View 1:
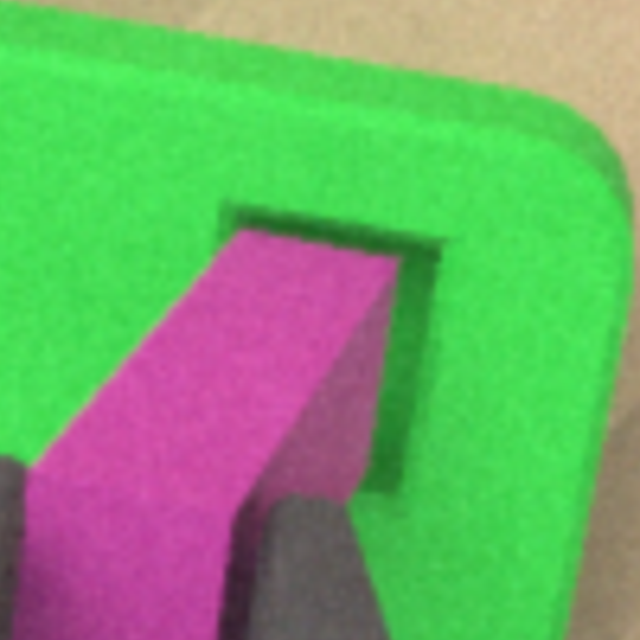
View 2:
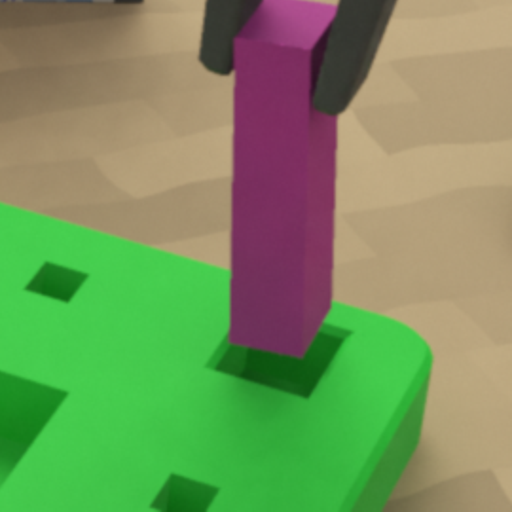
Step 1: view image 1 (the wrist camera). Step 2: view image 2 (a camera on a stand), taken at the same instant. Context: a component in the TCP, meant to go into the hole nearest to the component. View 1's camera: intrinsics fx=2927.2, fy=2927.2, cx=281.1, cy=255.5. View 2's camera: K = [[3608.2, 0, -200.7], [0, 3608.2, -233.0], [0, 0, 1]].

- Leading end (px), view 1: (304, 350)
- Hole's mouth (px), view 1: (316, 360)
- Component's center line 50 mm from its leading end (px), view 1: (136, 590)
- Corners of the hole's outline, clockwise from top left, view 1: (233, 215), (441, 252), (397, 502), (195, 465)
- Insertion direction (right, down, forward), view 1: [0.11, -0.28, 0.95]
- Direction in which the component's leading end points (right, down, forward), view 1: [0.21, -0.26, 0.94]
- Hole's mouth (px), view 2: (280, 349)
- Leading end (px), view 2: (280, 325)
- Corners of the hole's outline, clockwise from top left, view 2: (253, 305), (346, 333), (308, 394), (213, 365)
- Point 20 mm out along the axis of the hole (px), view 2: (295, 245)
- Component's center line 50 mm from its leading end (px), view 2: (287, 52)
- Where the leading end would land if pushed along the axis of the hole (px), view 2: (278, 342)
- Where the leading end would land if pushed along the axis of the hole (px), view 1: (308, 336)
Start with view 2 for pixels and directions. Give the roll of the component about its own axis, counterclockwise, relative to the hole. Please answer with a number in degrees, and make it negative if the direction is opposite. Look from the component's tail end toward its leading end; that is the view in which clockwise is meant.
1
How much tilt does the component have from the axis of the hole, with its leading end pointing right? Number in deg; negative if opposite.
6
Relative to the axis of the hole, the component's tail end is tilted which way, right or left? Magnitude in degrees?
Left, 6°
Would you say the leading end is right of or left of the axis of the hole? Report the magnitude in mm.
Left, 0.5 mm
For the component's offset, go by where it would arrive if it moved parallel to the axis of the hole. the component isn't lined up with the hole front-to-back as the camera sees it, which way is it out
back, away from the camera
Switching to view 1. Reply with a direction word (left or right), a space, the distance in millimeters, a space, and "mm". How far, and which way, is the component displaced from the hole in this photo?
left 1.2 mm
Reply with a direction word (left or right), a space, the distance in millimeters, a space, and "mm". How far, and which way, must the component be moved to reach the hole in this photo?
right 1.2 mm
